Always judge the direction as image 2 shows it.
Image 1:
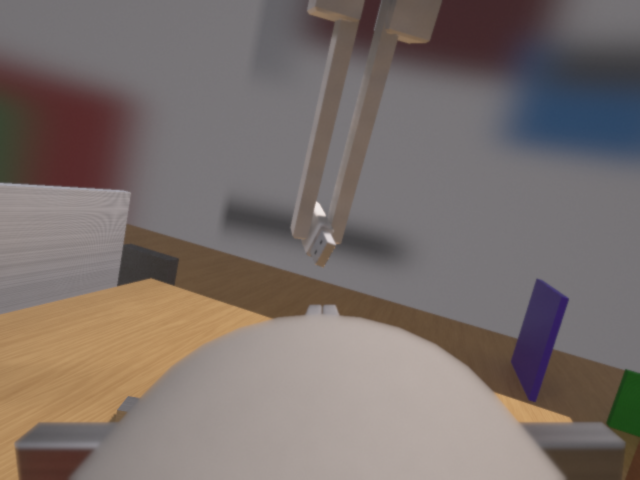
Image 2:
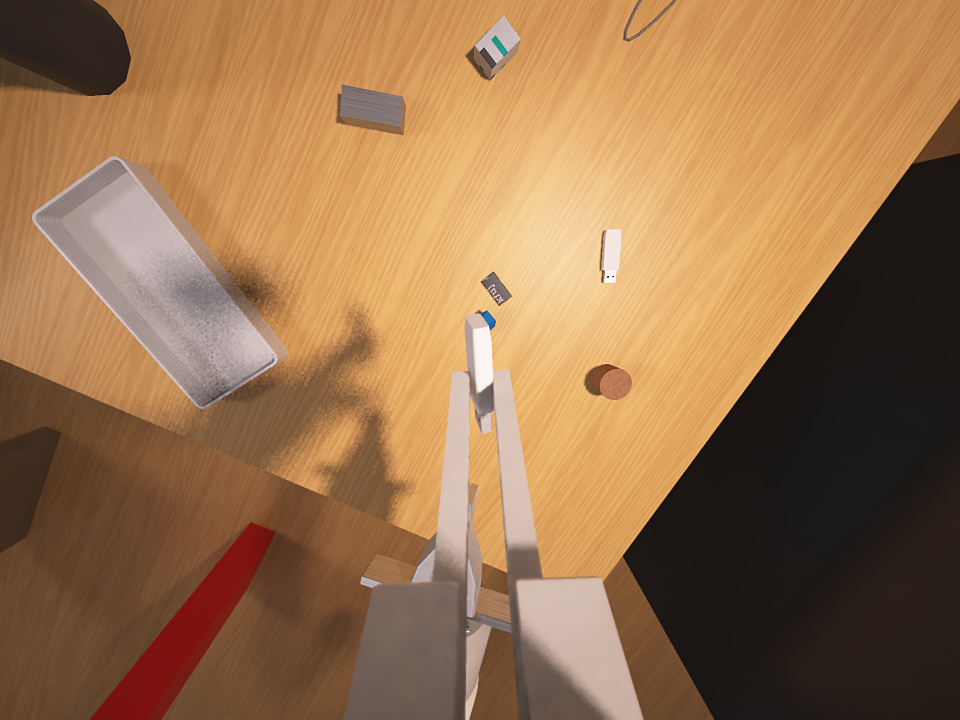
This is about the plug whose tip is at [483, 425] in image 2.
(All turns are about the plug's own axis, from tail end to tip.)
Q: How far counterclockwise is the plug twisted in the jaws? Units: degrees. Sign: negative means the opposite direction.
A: 14

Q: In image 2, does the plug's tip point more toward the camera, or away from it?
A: Away

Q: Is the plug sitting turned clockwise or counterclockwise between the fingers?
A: Counterclockwise
